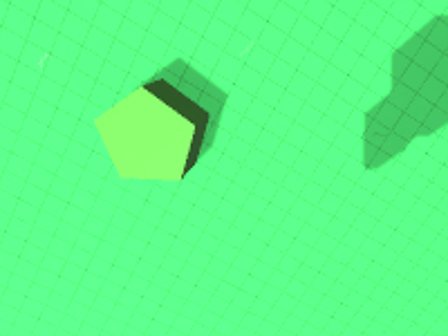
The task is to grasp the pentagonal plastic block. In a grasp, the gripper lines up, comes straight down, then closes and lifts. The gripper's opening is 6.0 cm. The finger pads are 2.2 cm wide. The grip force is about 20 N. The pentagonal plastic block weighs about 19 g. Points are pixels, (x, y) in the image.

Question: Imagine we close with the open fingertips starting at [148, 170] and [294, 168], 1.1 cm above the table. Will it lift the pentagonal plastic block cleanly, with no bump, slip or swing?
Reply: No.
